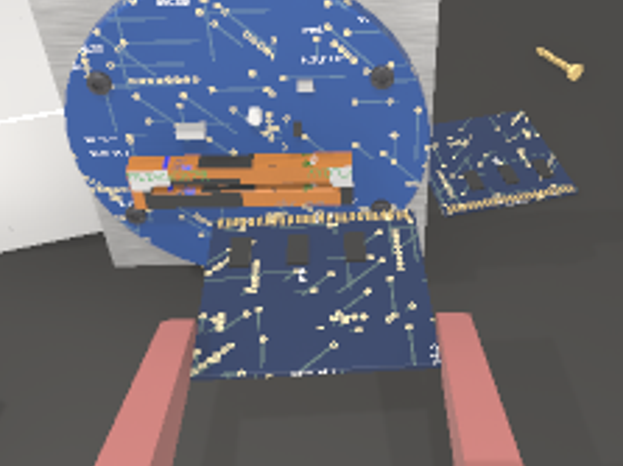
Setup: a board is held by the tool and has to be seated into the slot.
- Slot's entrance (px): x=242, y=188
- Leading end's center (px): x=314, y=216
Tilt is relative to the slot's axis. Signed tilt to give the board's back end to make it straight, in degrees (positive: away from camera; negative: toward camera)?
+5°
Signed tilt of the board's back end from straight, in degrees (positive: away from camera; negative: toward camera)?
-5°
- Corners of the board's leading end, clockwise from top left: x=215, y=218, x=411, y=209, x=411, y=214, x=216, y=223
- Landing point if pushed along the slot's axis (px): x=316, y=157
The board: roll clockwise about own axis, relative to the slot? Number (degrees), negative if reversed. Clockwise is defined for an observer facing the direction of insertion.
0
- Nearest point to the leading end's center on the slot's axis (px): x=234, y=247
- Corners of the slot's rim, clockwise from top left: x=151, y=187, x=331, y=183, x=331, y=189, x=152, y=193
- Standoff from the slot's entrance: 25.3 mm
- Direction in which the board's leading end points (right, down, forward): [-0.06, -0.65, 0.76]
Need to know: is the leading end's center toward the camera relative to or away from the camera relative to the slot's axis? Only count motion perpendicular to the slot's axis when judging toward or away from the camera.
Toward
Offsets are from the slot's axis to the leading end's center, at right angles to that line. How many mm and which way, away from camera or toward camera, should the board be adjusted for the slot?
13.8 mm away from the camera.
